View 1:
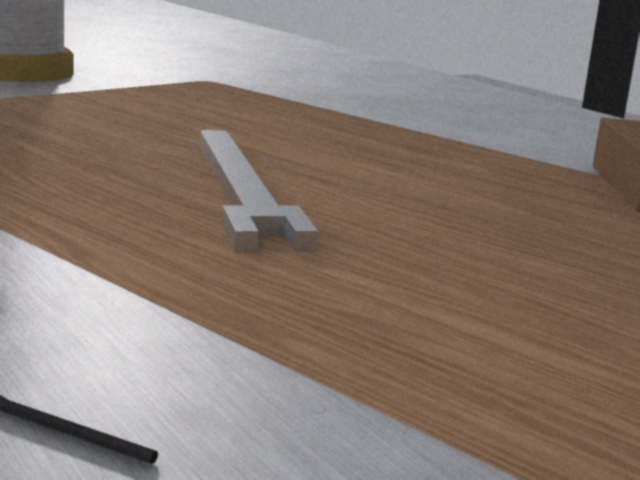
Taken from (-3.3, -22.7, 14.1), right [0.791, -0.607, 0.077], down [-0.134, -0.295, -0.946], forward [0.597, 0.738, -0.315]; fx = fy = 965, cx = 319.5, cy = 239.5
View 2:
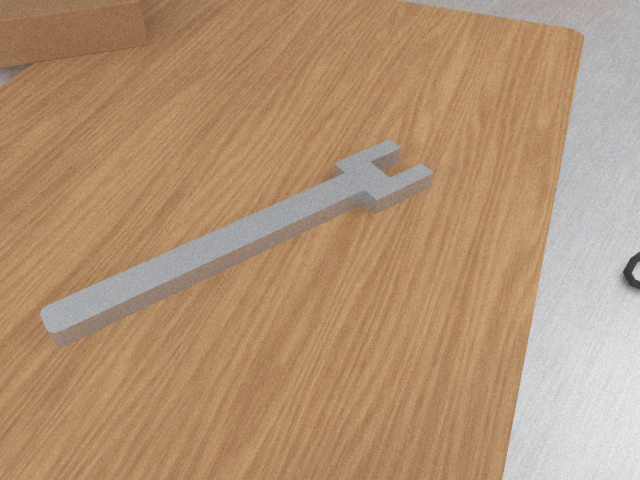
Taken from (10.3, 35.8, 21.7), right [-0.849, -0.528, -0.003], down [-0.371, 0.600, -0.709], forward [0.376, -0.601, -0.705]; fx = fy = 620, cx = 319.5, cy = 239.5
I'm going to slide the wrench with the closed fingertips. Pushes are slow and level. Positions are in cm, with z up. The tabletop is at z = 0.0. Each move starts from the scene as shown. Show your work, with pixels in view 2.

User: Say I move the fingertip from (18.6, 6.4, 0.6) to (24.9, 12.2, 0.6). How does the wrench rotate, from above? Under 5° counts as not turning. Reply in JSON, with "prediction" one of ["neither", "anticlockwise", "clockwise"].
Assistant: Center of mass: (269, 227)
Path: (468, 140) to (323, 157)
Looking along the push, its line passes 5.0 cm right of the center of mass.
Pushing on the right turns it counterclockwise.
Answer: {"prediction": "anticlockwise"}

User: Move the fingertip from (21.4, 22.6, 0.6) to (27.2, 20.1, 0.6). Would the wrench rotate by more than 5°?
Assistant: Center of mass: (269, 227)
Path: (266, 306) to (200, 225)
Looking along the push, its line passes 2.8 cm left of the center of mass.
Pushing on the left turns it clockwise.
Answer: Yes

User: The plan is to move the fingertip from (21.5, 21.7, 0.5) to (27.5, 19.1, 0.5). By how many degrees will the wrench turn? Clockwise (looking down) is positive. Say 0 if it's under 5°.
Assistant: Center of mass: (269, 227)
Path: (276, 296) to (208, 213)
Looking along the push, its line passes 2.0 cm left of the center of mass.
Pushing on the left turns it clockwise.
Answer: 26

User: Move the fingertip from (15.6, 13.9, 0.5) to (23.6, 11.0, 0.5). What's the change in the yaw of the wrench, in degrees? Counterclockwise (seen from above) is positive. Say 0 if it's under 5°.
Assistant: Center of mass: (269, 227)
Path: (468, 239) to (354, 156)
Looking along the push, its line passes 7.1 cm right of the center of mass.
Pushing on the right turns it counterclockwise.
Answer: 23

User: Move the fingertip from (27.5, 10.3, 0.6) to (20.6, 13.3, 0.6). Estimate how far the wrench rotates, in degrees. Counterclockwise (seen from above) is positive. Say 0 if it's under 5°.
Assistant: Center of mass: (269, 227)
Path: (303, 127) to (382, 196)
Looking along the push, its line passes 6.1 cm left of the center of mass.
Pushing on the left turns it clockwise.
Answer: -20

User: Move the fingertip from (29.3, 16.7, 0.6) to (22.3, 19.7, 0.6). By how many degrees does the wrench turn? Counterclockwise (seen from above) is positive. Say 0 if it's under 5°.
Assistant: Center of mass: (269, 227)
Path: (211, 175) to (286, 259)
Looking along the push, its line passes 0.5 cm right of the center of mass.
Pushing on the right turns it counterclockwise.
Answer: 23
